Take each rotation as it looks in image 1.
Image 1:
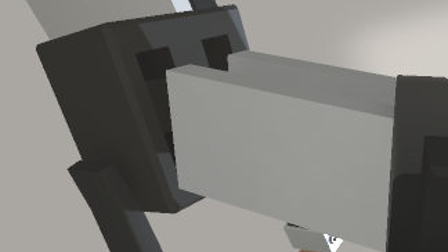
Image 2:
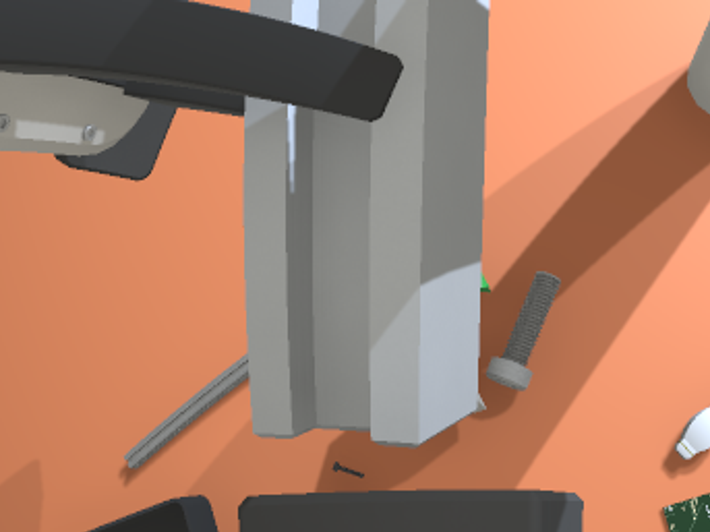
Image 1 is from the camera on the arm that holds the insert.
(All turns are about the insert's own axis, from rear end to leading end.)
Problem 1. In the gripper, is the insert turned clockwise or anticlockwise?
clockwise
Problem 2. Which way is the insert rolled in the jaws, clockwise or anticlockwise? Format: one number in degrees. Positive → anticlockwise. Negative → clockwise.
-5
